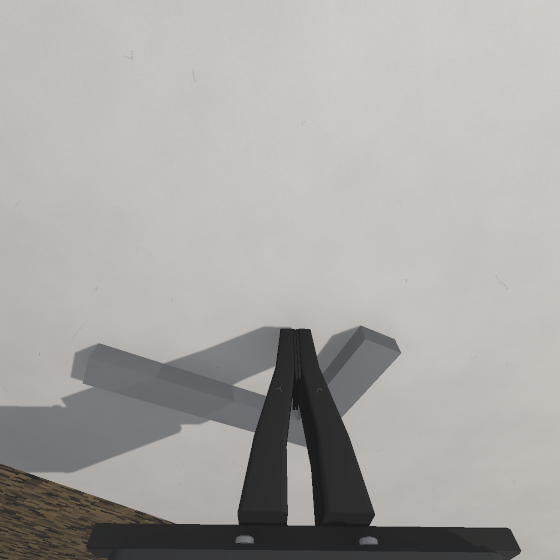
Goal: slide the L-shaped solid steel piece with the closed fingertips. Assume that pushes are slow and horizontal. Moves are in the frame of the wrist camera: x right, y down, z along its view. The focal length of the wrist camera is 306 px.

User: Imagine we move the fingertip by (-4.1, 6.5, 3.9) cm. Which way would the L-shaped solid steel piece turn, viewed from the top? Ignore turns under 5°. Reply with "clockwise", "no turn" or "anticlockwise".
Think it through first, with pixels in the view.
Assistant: The push goes from (294, 345) to (227, 434).
In the view, it goes mostly down.
The center of mass is at (257, 394).
The push's line passes through the center of mass.
Pushing down, through the center of mass, slides it with almost no turn.
Answer: no turn
